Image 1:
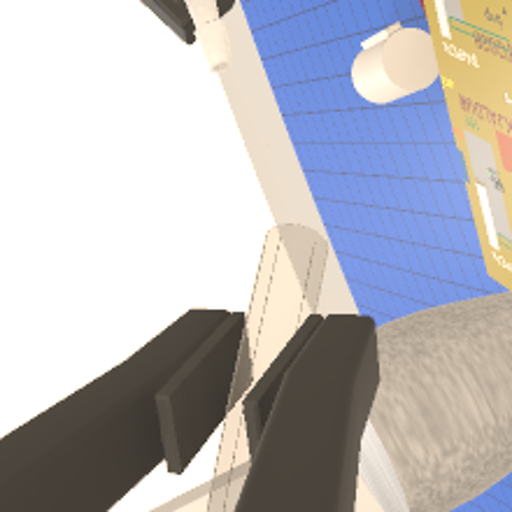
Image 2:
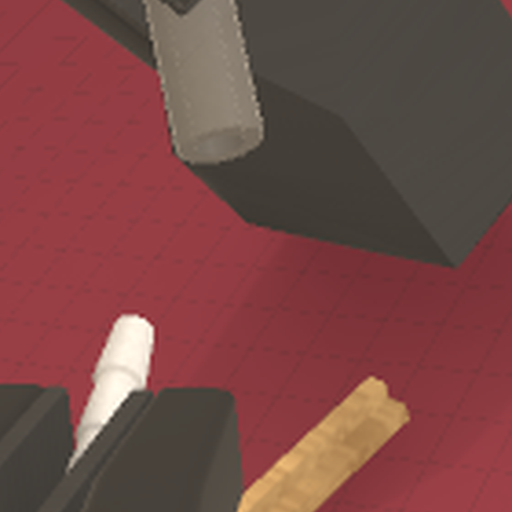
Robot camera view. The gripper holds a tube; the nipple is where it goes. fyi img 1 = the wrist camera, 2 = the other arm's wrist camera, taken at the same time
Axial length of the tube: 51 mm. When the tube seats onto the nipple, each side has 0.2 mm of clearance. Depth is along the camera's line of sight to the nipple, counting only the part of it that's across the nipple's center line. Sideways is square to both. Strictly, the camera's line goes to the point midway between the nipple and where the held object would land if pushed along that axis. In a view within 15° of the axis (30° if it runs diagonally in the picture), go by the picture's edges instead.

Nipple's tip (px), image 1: (221, 66)
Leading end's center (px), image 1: (297, 241)
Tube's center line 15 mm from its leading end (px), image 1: (278, 328)
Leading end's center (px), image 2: (220, 145)
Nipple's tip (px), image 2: (134, 329)
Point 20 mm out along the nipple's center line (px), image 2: (177, 190)
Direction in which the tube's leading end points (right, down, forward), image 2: [0.30, 0.91, -0.28]
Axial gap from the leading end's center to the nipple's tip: 29.8 mm
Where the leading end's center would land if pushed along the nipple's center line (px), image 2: (161, 346)
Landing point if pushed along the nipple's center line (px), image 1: (236, 67)
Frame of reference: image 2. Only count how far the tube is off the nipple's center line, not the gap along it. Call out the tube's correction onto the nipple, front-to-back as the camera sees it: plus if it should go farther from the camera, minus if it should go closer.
-1.2 mm
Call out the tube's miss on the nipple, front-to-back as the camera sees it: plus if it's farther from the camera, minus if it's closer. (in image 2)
+1.2 mm
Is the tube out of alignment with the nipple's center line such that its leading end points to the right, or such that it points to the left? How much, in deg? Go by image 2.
Right, 28 degrees
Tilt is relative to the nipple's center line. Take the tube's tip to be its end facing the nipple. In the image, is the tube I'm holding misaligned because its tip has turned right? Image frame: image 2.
Yes
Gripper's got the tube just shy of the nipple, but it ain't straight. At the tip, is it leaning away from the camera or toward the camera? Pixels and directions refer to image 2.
Away
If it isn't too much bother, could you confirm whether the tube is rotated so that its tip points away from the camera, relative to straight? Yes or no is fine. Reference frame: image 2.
Yes
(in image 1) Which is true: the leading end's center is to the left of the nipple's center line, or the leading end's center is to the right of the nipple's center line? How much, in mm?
Right, 2.1 mm
